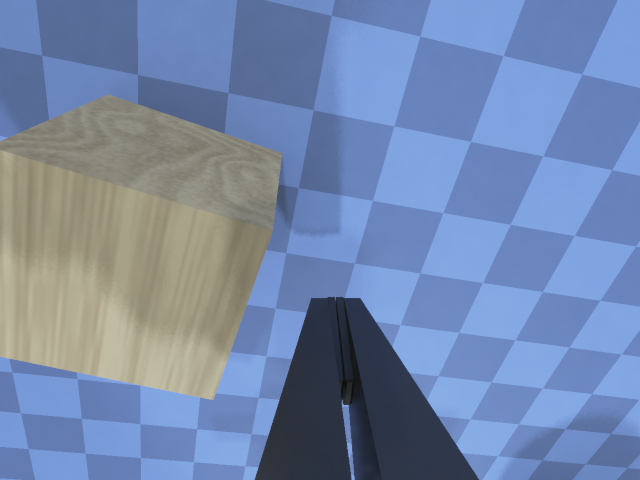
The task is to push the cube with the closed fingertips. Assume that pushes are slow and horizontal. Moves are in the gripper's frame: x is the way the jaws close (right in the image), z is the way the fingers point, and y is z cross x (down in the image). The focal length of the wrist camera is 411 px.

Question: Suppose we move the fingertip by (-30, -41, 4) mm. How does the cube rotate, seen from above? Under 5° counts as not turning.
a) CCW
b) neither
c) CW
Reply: a

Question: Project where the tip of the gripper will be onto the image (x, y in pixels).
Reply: (211, 166)

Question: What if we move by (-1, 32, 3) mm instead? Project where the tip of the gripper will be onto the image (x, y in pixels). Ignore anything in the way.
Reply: (327, 374)

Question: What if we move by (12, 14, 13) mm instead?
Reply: (367, 311)
